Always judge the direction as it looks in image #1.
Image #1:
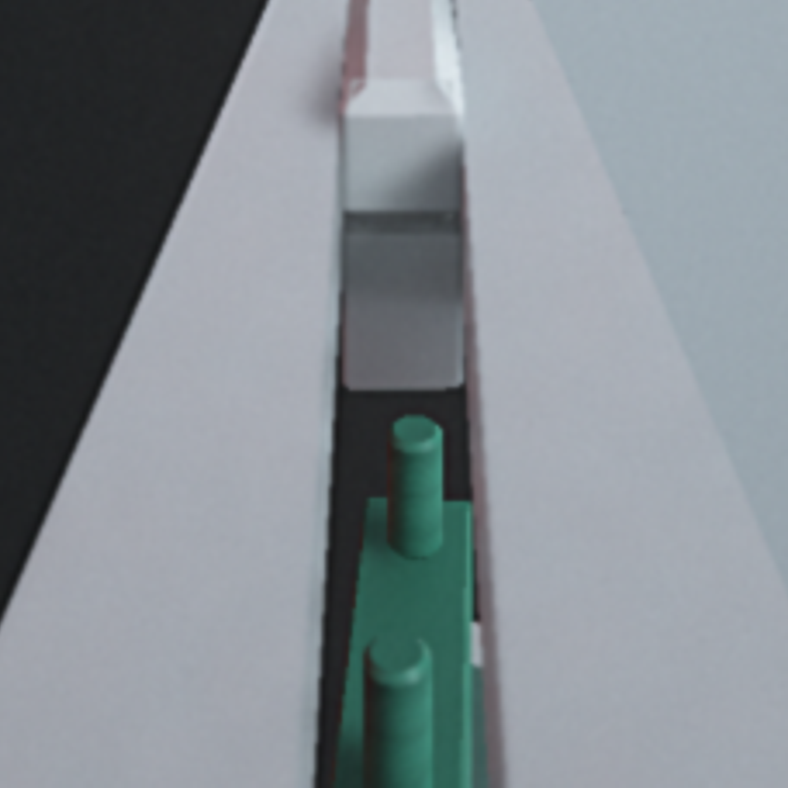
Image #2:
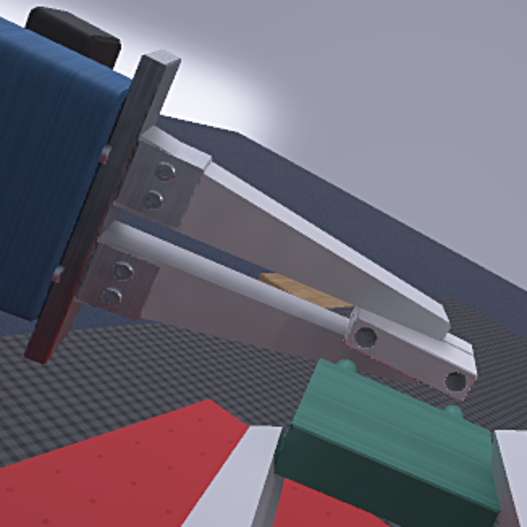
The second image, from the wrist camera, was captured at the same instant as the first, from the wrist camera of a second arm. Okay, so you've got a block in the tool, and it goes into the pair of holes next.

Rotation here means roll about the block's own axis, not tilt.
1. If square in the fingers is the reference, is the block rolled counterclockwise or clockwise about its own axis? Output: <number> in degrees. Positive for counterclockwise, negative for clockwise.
+22

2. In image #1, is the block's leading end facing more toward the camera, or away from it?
toward

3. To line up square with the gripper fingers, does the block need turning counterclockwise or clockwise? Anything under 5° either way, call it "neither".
clockwise
